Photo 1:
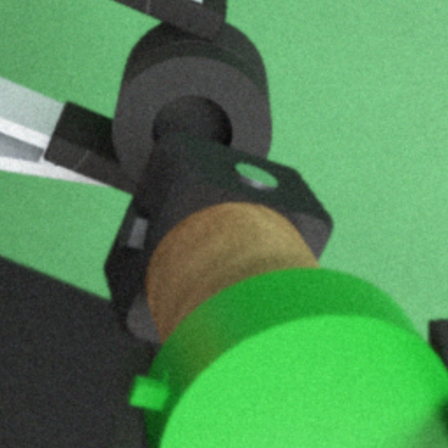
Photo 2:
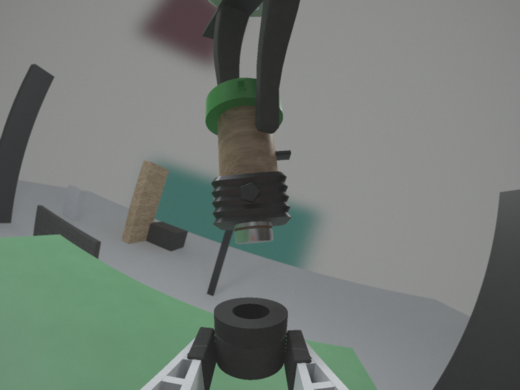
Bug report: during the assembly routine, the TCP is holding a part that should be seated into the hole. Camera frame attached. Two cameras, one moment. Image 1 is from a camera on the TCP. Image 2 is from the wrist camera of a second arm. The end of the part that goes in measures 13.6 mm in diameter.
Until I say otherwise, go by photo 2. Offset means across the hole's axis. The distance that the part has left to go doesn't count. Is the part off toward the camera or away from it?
away
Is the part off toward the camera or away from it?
away
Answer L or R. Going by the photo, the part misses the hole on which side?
R
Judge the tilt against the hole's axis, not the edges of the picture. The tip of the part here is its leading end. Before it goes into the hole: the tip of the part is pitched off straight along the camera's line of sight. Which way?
Toward the lens
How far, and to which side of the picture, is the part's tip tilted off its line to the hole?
6° to the right
